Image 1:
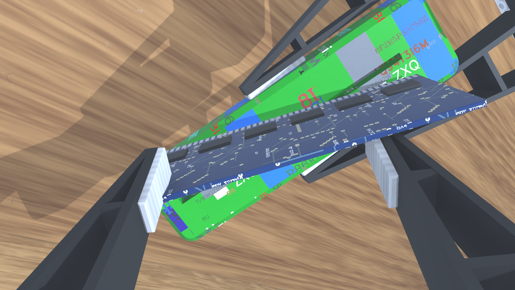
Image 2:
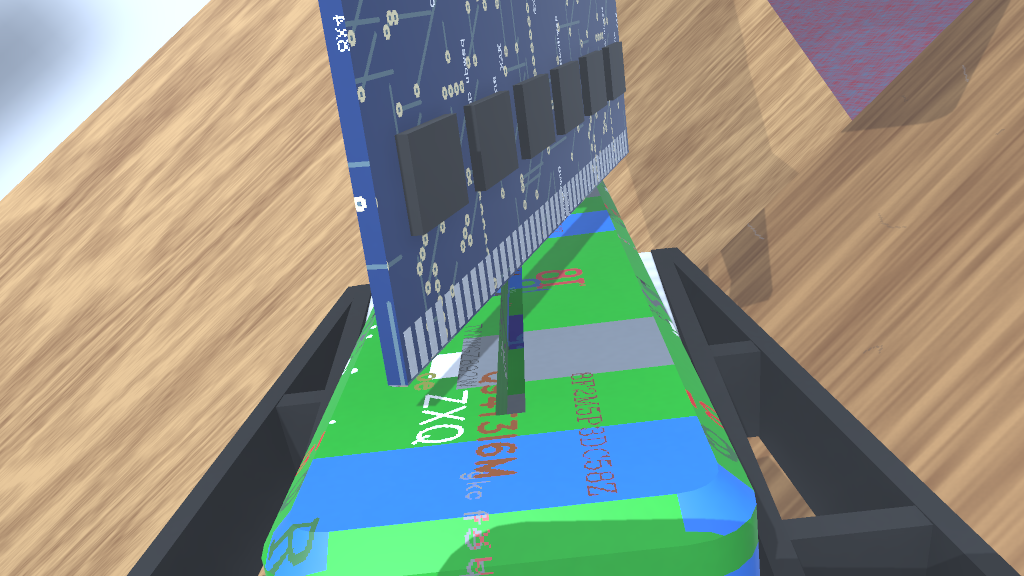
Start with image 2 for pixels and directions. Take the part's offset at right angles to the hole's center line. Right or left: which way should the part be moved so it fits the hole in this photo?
left
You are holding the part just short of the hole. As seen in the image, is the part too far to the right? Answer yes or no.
Yes
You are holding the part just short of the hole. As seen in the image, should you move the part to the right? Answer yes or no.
No
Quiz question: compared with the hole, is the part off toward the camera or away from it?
Toward it
